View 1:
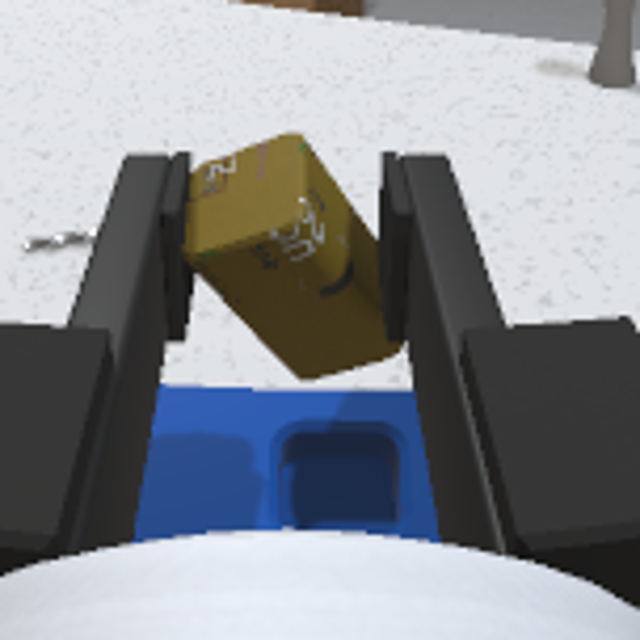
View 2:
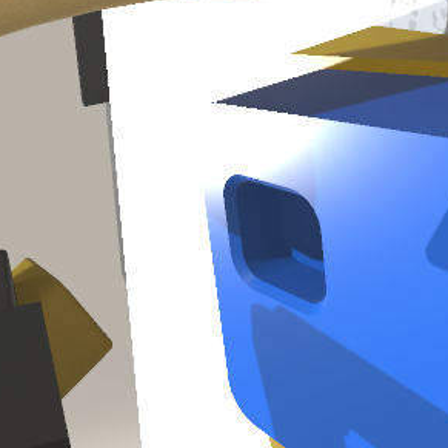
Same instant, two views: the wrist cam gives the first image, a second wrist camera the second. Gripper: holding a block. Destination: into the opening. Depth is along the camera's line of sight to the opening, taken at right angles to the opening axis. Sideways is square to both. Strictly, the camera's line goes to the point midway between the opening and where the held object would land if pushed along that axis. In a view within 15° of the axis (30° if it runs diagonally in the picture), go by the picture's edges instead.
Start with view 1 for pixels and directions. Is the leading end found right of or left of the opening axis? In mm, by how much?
left, 1.0 mm

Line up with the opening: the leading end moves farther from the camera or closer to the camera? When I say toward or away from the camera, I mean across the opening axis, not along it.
closer

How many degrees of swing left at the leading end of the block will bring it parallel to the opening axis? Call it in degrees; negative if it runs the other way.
27

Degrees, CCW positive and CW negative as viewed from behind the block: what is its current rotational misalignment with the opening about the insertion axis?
2°

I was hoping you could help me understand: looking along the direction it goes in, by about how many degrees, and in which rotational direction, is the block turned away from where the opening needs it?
2° counterclockwise
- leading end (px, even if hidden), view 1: x=348, y=324
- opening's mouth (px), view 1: x=339, y=479
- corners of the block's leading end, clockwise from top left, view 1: x=299, y=296, x=395, y=266, x=403, y=353, x=299, y=382
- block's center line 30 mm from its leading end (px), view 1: x=259, y=214
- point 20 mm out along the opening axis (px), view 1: x=344, y=433
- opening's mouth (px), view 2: x=271, y=242
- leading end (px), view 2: x=69, y=299
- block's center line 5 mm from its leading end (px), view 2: x=51, y=316
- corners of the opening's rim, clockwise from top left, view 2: x=226, y=178, x=310, y=202, x=321, y=314, x=238, y=275
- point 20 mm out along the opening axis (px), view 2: x=191, y=274
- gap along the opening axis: 42.9 mm
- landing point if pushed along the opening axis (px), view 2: x=242, y=232
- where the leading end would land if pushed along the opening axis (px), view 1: x=338, y=441
